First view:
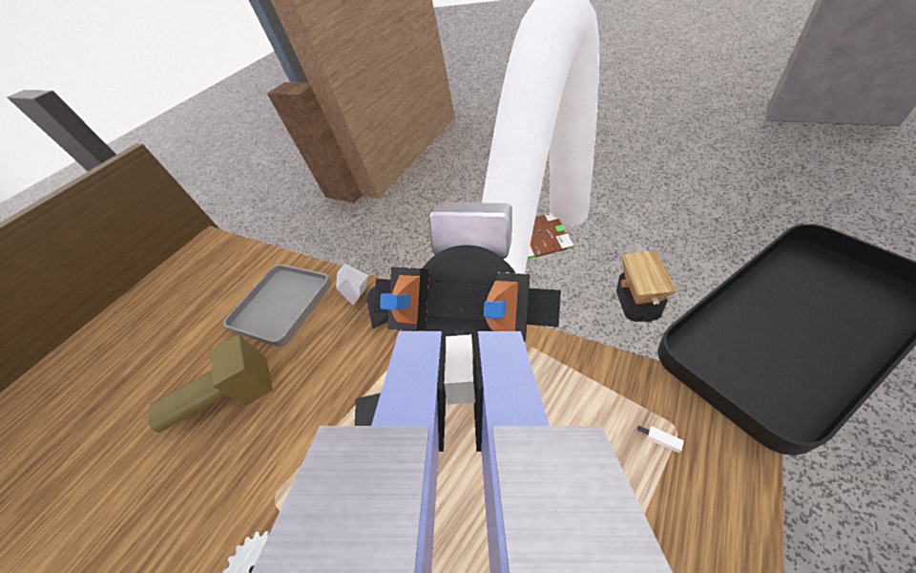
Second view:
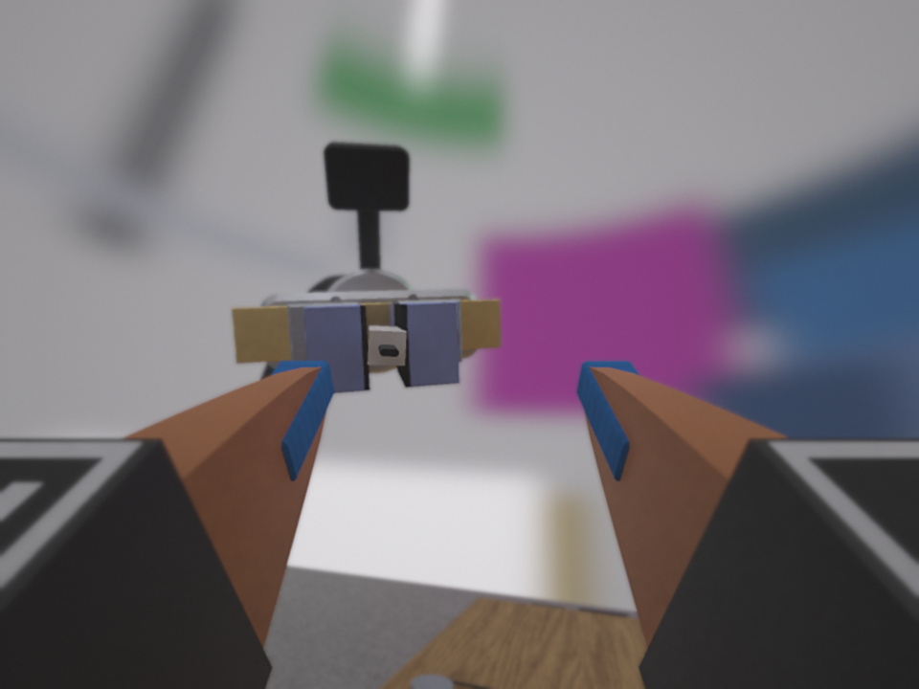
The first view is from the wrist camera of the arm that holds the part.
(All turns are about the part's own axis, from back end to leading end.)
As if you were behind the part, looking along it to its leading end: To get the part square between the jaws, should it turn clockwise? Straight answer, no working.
yes

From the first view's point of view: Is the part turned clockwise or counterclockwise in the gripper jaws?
counterclockwise

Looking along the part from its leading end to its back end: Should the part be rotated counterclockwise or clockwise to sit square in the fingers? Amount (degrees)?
counterclockwise, 5°
